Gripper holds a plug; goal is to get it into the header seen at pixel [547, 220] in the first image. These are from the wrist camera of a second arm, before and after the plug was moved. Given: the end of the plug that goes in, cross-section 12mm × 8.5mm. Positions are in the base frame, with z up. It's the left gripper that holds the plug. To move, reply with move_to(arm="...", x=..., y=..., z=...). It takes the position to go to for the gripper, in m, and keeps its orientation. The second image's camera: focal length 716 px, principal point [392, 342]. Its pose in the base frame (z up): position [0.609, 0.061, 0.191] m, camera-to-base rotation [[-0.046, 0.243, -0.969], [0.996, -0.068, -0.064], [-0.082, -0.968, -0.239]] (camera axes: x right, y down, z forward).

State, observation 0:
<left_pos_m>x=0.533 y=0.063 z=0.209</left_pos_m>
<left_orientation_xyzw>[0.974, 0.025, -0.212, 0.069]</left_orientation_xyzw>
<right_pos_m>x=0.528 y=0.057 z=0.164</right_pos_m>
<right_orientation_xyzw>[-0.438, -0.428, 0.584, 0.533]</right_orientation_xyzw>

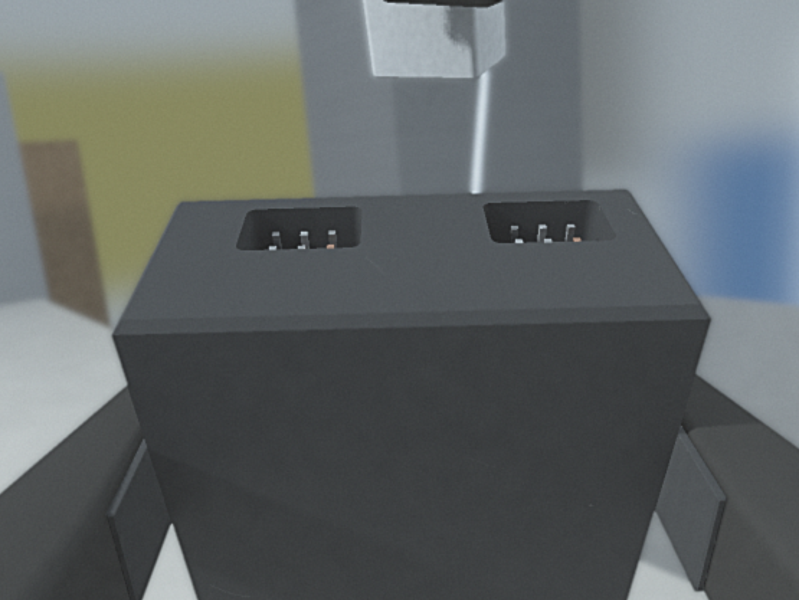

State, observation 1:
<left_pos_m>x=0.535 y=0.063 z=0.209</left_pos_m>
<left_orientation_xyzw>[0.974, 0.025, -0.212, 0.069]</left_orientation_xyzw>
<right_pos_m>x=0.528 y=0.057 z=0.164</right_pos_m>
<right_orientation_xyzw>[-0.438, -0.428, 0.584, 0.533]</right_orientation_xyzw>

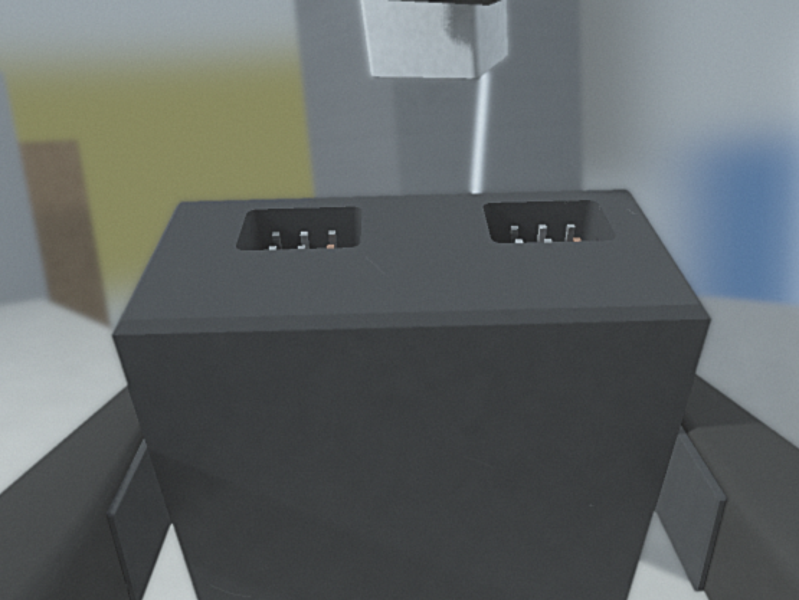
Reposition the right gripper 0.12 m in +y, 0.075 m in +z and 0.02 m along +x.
move_to(arm="right", x=0.548, y=0.177, z=0.239)
